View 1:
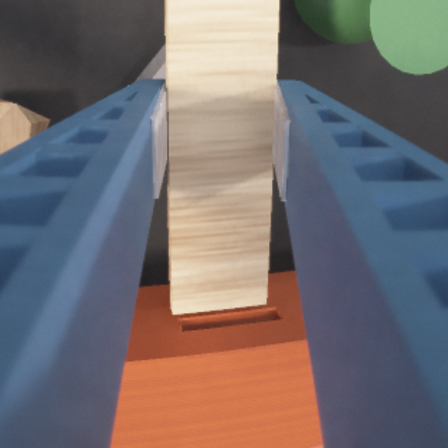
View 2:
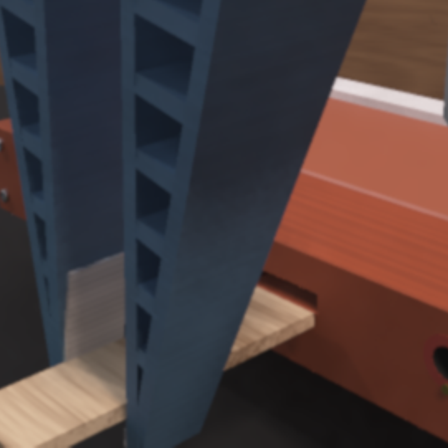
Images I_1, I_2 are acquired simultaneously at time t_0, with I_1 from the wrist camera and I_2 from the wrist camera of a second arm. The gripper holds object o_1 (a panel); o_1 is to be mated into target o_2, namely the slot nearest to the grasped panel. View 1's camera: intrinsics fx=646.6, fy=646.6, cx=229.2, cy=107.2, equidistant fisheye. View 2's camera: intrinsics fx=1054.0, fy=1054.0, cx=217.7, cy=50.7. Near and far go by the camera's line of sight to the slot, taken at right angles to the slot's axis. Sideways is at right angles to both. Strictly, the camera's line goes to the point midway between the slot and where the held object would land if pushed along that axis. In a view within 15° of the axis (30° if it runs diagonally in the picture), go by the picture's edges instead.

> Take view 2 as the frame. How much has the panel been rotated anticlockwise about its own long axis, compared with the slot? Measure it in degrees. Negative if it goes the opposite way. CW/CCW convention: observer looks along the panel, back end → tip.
0

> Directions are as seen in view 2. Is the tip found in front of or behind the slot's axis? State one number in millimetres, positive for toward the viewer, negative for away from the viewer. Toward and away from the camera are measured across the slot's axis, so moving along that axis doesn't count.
0.6

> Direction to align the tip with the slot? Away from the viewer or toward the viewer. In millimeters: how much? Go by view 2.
away, 0.6 mm

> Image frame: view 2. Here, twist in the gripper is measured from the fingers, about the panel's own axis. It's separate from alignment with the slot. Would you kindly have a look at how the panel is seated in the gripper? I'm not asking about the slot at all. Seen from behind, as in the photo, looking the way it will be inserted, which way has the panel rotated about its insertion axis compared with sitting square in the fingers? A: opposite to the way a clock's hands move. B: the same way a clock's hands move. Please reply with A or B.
A
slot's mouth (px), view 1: (230, 319)
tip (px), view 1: (218, 306)
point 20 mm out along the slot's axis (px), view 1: (232, 235)
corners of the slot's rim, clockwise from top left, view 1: (179, 319), (275, 307), (281, 318), (182, 330)
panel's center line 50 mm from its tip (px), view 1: (221, 69)
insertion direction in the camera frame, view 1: [-0.02, 0.96, 0.29]
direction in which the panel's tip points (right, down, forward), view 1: [-0.02, 0.96, 0.29]
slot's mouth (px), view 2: (281, 288)
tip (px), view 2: (281, 303)
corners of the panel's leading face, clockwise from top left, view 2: (249, 282), (314, 312), (314, 326), (250, 294)
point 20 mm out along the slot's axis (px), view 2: (209, 320)
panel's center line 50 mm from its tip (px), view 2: (80, 395)
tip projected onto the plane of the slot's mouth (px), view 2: (288, 300)
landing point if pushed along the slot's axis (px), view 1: (218, 314)

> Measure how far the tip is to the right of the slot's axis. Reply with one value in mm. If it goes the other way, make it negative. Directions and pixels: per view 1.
-2.5

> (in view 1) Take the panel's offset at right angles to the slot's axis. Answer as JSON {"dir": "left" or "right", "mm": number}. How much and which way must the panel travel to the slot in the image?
{"dir": "right", "mm": 2.5}
